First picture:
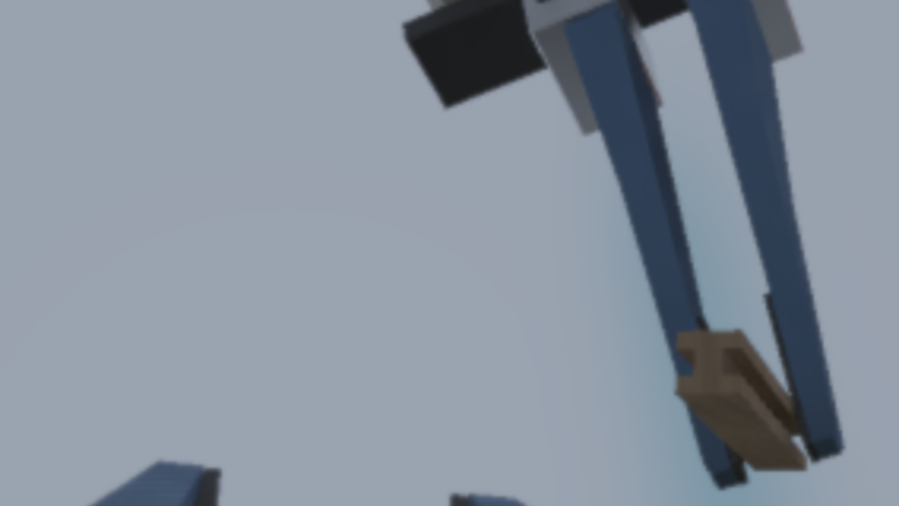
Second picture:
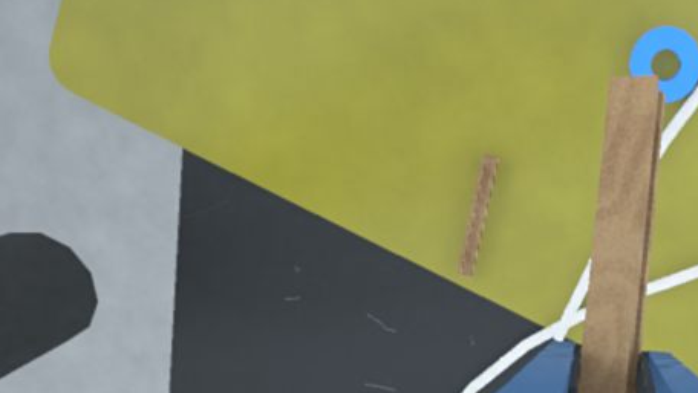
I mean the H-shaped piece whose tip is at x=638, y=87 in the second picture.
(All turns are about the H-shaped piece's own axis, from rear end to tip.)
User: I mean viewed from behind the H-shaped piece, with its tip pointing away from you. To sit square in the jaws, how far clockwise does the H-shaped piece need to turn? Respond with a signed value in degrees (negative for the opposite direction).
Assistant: 17
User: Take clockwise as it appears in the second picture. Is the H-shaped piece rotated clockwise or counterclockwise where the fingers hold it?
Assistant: Counterclockwise
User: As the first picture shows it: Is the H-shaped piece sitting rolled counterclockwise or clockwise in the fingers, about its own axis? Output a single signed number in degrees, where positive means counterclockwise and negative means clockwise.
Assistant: -17
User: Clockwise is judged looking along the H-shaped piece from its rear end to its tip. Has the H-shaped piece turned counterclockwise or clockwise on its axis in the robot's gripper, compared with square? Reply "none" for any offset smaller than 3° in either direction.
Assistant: Counterclockwise
